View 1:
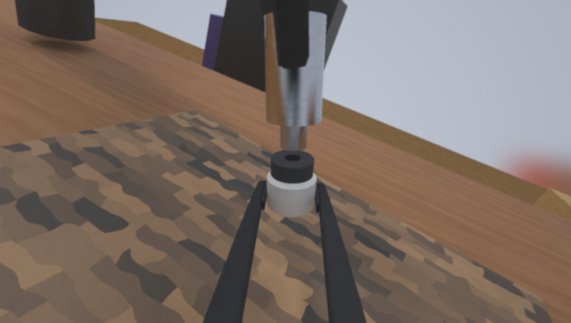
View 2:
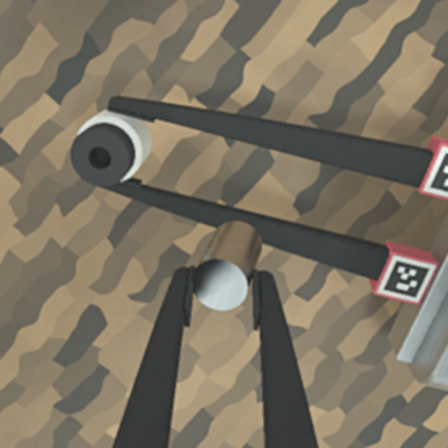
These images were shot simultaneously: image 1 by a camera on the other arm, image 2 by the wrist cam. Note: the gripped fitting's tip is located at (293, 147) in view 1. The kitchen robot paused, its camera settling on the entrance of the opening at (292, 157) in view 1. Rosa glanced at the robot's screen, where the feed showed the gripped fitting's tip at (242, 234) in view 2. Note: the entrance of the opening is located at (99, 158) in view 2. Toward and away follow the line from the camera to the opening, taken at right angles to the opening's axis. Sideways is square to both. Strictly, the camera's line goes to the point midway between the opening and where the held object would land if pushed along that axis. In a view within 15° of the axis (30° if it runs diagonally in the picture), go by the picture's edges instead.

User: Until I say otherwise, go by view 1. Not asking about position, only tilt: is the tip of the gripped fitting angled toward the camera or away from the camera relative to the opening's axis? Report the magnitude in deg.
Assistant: 6° toward
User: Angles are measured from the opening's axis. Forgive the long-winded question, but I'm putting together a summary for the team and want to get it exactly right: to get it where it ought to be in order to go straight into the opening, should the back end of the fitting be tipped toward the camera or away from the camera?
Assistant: Toward
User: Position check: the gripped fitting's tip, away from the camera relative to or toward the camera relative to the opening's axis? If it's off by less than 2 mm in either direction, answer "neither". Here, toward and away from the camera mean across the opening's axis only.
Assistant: Toward
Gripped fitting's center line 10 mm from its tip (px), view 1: (294, 103)
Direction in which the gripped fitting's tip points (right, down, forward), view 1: [0.00, 0.94, 0.33]
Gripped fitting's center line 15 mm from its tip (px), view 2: (230, 259)
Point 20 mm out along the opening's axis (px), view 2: (76, 180)
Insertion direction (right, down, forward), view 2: [0.13, -0.38, 0.92]
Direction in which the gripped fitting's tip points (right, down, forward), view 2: [0.24, -0.37, 0.90]
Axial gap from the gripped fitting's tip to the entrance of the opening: 23.6 mm
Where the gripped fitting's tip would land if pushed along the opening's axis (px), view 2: (247, 201)
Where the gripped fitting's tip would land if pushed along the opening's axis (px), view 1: (289, 228)
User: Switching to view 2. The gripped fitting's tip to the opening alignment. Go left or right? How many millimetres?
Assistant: 43.8 mm left
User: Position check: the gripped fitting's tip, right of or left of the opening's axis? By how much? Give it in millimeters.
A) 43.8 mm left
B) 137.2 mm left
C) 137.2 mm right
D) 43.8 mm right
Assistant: D
